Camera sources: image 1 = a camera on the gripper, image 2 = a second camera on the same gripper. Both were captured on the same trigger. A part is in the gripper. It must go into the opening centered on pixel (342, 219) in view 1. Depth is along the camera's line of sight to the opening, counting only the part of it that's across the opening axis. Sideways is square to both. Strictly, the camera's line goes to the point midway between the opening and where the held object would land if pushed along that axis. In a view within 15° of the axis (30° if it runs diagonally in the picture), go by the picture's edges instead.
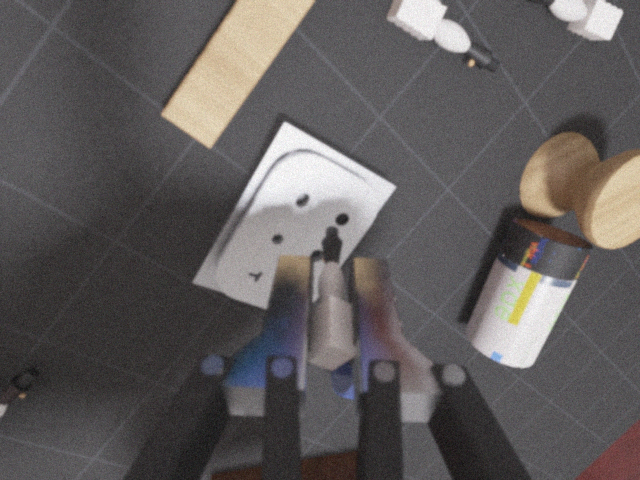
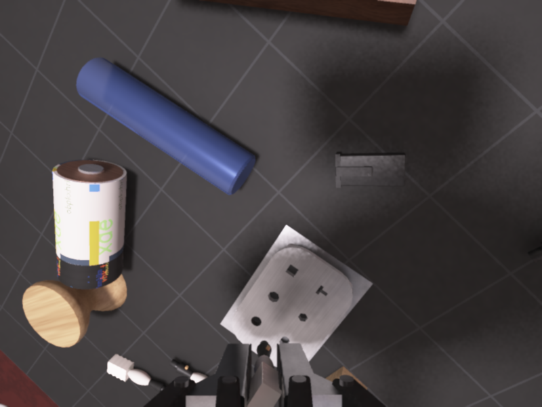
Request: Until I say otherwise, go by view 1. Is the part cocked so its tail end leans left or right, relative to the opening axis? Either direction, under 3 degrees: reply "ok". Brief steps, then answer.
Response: Tip at (332, 230)
30 mm back along its center line: (331, 304)
If it were straight, that would be at (361, 285)
The difference has a component of 36.2 px left
At about 3.66 px/mm, that's 36.2 / 3.66 = 9.9 mm
Its tail end leans asin(9.9 / 30) = 19° that way, so its tip points right
=> left
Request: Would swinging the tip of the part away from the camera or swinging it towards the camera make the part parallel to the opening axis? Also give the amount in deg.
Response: away, 5 degrees
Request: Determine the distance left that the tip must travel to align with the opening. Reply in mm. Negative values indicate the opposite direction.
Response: -4.9
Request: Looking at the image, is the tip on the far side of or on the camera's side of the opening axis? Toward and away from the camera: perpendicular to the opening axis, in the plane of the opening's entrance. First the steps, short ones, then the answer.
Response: View 1: tip at (332, 230), opening at (342, 219)
View 2: tip at (264, 344), opening at (256, 321)
Let g be the gap along the axis, d the offset away from view 1's camera, and s the offset to the right in view 1
s ≈ -4.9 mm
In view 1 it looks 1.3 mm out along the axis: 0.55 g + 0.83 d + 0.02 s = 1.3
In view 2 it looks 7.4 mm out along the axis: 0.58 g - 0.49 d + 0.65 s = 7.4
Solving: g = 12.6 mm, d = -6.7 mm
=> camera's side
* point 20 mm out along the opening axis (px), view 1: (360, 248)
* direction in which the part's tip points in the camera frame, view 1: [0.03, -0.70, 0.71]
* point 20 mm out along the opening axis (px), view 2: (243, 345)
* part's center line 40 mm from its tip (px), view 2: (264, 390)
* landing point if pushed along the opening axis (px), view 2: (270, 329)
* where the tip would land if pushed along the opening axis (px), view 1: (322, 212)
